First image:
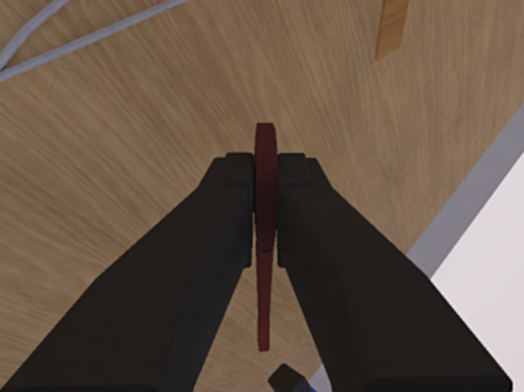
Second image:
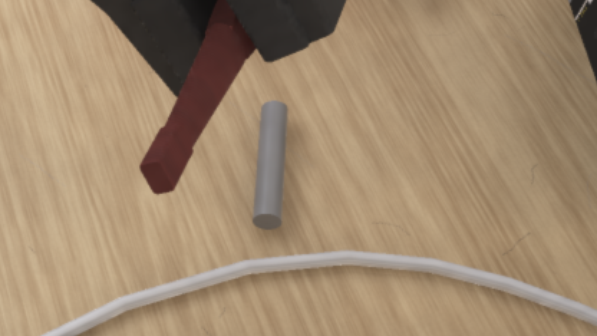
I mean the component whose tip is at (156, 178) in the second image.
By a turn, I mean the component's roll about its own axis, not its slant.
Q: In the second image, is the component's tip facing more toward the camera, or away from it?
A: toward

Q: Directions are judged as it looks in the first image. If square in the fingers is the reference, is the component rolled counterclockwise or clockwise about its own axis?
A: counterclockwise

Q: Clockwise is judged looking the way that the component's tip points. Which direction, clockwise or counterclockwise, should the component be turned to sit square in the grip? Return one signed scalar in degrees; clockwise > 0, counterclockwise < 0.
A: 7
